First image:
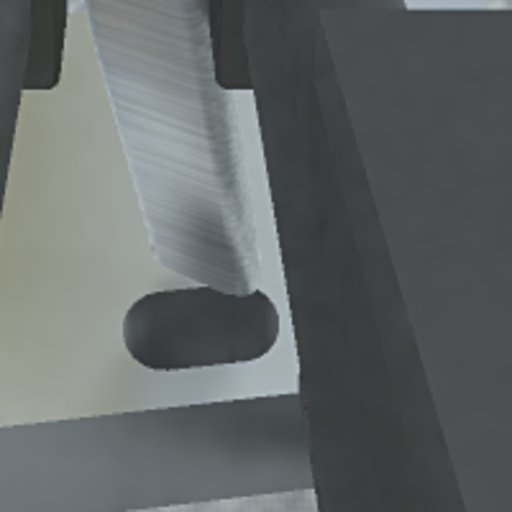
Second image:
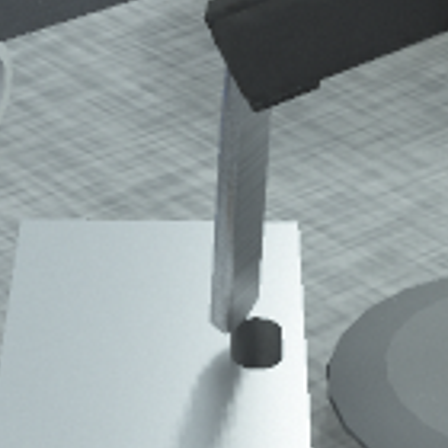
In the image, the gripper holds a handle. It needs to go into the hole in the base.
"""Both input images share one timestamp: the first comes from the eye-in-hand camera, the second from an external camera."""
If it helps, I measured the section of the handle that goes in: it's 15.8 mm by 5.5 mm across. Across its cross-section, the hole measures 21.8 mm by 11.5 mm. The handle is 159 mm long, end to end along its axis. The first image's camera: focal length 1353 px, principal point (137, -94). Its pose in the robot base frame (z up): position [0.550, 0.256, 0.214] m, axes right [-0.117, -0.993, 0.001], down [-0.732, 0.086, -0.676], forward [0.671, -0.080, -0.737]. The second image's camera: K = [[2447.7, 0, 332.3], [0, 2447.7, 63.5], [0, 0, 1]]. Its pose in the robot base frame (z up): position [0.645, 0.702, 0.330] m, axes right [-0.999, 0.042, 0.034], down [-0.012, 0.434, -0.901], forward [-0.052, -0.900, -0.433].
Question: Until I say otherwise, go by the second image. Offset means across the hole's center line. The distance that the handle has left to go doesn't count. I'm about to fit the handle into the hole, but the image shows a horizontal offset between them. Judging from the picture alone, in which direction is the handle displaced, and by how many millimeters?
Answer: Left, 5.2 mm.
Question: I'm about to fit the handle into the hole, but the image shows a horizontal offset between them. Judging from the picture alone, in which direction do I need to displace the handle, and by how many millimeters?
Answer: Right, 5.2 mm.
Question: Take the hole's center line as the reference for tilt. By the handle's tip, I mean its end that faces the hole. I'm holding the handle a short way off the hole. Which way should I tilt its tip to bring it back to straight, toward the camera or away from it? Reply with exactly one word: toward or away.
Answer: toward
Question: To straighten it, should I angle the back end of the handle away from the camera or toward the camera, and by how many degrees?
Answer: Away from the camera, 8.1 degrees
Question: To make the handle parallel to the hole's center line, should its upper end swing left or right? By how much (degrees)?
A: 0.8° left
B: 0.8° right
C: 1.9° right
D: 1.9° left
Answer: D
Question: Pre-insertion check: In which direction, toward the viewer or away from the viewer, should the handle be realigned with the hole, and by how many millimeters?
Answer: Toward the viewer, 1.8 mm
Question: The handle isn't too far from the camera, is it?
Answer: Yes, it is.
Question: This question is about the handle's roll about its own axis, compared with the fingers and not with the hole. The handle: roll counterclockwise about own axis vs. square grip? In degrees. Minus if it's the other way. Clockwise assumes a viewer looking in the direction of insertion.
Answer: -25.6
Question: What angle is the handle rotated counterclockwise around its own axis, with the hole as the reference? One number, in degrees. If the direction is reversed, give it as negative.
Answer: -32.5
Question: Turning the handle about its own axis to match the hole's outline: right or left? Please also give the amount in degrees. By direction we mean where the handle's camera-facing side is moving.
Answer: Right, 32.5°
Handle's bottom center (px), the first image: (210, 275)
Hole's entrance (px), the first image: (201, 326)
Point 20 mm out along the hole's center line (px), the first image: (206, 255)
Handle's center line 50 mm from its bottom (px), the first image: (167, 80)
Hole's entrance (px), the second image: (256, 343)
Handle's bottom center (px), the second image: (233, 321)
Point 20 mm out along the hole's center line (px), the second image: (258, 265)
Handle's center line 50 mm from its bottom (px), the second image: (244, 139)
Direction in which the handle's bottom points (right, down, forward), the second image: [-0.07, 0.83, 0.55]
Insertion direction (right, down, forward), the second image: [-0.03, 0.90, 0.43]
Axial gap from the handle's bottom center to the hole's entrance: 4.3 mm
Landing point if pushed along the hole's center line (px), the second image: (233, 338)
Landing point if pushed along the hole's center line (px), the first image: (209, 289)
